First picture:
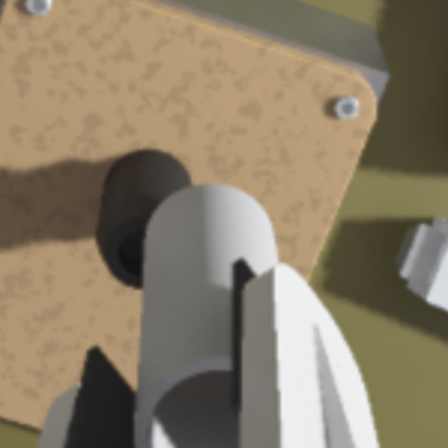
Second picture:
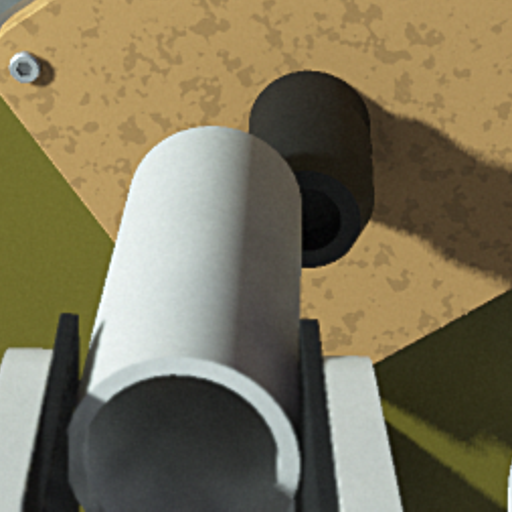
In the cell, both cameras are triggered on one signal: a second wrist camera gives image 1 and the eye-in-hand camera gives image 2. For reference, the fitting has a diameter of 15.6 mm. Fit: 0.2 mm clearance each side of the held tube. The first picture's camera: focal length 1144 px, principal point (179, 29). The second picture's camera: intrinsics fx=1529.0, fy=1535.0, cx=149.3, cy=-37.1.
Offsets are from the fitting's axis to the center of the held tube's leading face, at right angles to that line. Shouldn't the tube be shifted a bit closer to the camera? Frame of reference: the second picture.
No

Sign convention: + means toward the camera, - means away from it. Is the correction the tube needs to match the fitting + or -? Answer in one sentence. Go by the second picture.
The correction is -.

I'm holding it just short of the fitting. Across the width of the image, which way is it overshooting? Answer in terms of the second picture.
To the left.

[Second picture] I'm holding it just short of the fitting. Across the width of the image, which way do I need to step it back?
To the right.

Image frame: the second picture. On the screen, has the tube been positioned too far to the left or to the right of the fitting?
It has been positioned too far to the left.
